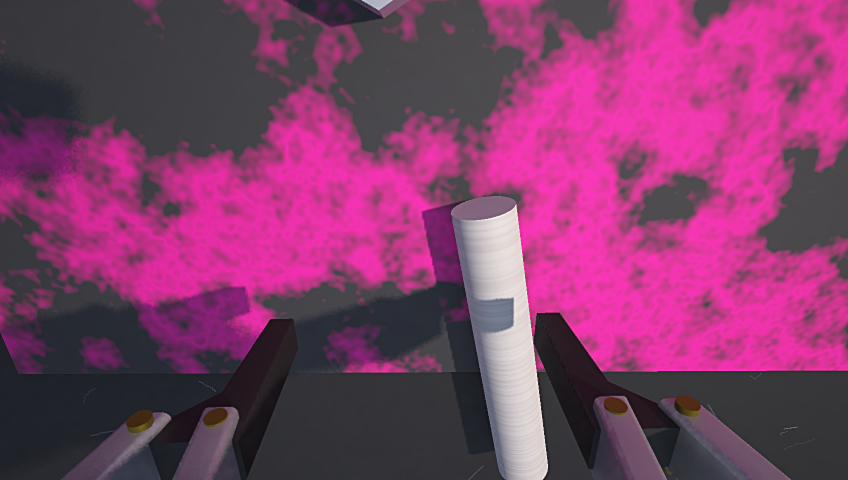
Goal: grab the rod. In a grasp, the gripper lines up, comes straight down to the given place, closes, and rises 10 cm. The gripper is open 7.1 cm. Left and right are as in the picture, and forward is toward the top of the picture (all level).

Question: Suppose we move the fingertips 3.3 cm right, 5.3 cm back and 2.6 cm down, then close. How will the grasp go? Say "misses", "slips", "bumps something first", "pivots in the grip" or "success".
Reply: success
